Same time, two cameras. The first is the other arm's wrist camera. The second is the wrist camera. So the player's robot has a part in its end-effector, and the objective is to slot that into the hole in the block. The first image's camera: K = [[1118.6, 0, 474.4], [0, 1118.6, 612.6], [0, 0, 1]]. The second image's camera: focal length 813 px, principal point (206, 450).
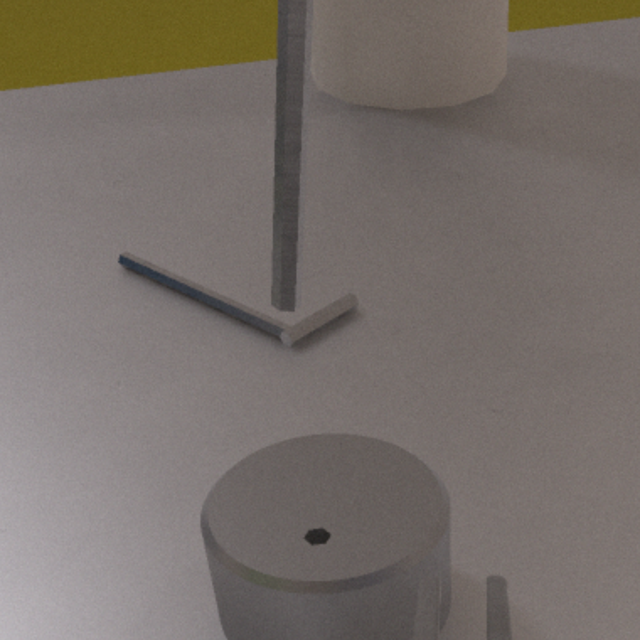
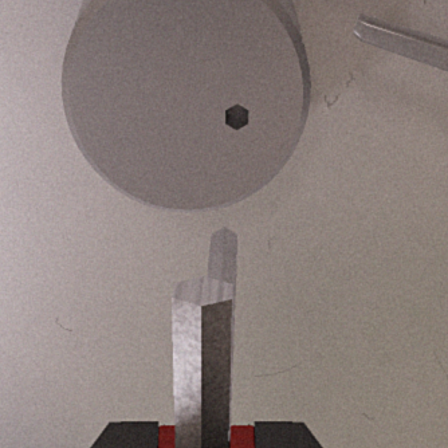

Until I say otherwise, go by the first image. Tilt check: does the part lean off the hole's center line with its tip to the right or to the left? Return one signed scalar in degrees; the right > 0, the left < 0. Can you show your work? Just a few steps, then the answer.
Tip at (286, 306)
30 mm back along its center line: (293, 82)
If it were straight, that would be at (259, 85)
The difference has a component of 33.9 px to the right
At about 8.18 px/mm, that's 33.9 / 8.18 = 4.1 mm
Its back end leans asin(4.1 / 30) = 8° that way, so its tip points to the left
Final answer: -8

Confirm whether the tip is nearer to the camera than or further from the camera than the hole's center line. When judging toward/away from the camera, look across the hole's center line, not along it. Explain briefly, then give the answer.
The first image: tip at (286, 306), hole at (317, 536)
The second image: tip at (224, 240), hole at (237, 117)
Let g be the gap along the axis, d the offset away from the first image's camera, and s the offset to the right in the first image
s ≈ -0.7 mm
In the first image it looks 32.7 mm out along the axis: 0.76 g + 0.65 d = 32.7
In the second image it looks -2.8 mm across the axis (right is positive): -0.99 d + 0.14 s = -2.8
Solving: g = 40.7 mm, d = 2.7 mm
Final answer: further

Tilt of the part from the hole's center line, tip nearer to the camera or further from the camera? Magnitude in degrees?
3 degrees nearer
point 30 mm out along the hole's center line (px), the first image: (299, 380)
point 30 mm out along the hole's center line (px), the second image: (242, 200)
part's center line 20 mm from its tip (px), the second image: (219, 305)
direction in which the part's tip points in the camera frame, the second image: [0.04, -0.59, 0.80]
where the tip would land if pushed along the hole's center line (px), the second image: (220, 120)
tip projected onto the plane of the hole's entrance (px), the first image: (312, 526)
